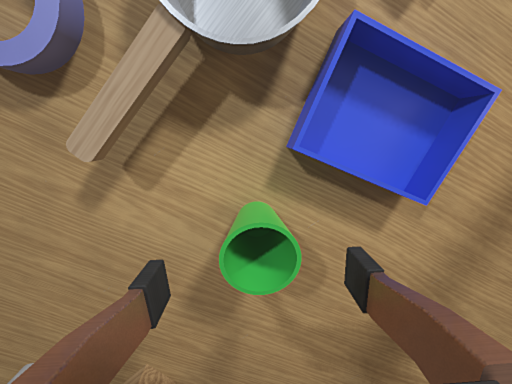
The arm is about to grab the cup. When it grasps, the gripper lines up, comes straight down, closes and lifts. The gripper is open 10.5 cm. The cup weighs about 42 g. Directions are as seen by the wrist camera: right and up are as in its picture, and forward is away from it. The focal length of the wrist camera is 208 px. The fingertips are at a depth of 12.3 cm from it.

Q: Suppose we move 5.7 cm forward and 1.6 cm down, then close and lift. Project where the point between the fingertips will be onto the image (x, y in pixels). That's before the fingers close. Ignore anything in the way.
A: (256, 265)

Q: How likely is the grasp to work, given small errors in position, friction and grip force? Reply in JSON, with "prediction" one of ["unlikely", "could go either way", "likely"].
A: {"prediction": "likely"}
